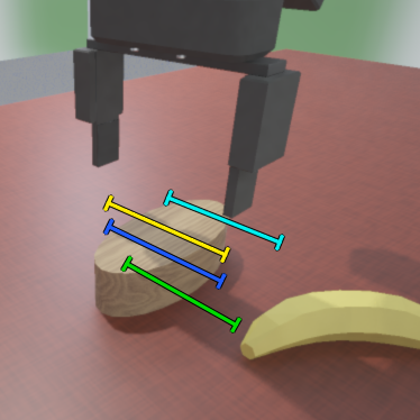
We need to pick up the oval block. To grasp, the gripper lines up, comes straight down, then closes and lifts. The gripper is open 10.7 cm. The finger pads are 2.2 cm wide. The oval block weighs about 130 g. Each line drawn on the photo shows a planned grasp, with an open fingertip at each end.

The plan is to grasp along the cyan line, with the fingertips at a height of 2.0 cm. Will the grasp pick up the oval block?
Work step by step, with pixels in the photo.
Open fingertips: (168, 197) and (279, 242)
Way in: clear.
The fingers overlap it by 1.5 cm from their tips.
They meet a corner or a slope.
That's too steep for friction to hold.
Answer: No.
